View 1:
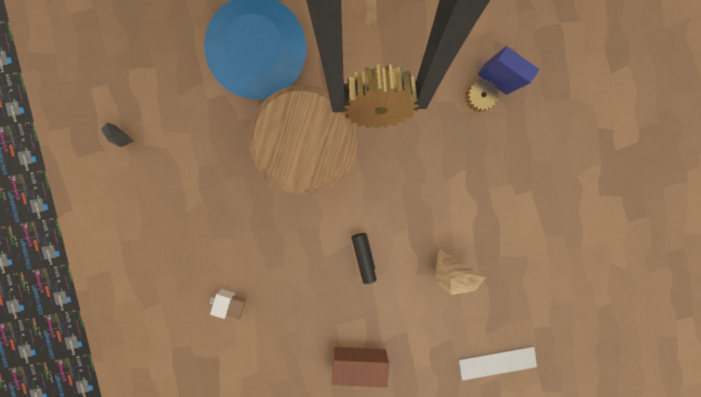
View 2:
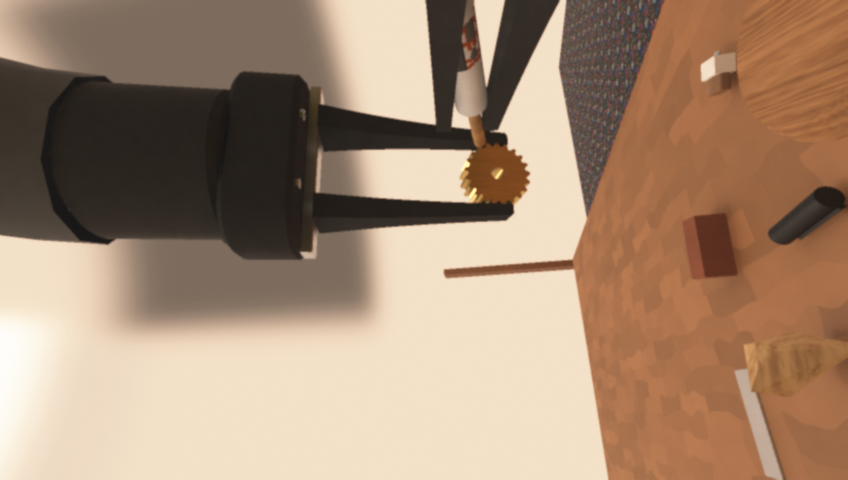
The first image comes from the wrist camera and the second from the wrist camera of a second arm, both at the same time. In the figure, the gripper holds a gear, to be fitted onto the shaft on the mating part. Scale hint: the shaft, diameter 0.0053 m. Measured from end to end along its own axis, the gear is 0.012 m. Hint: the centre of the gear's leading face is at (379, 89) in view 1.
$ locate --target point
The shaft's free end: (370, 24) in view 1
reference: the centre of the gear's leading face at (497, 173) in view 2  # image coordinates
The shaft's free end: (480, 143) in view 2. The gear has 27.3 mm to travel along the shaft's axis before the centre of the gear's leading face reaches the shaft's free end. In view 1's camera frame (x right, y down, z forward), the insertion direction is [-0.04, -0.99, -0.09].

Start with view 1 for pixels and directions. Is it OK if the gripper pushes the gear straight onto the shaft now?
No. Swing the gear's rear end 2° left and 21° away from the camera, pivoting on its leading end. Move the gear 2.9 mm left and 6.5 mm towards the camera. Then guide it straight on.
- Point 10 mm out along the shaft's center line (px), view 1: (371, 47)
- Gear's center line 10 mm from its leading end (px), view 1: (380, 107)
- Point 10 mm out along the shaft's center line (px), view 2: (482, 153)
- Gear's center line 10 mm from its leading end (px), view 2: (492, 180)
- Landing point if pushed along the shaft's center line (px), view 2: (494, 148)
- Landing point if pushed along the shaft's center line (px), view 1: (377, 30)

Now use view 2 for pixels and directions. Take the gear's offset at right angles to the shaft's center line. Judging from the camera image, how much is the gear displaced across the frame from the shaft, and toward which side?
5.8 mm toward the right
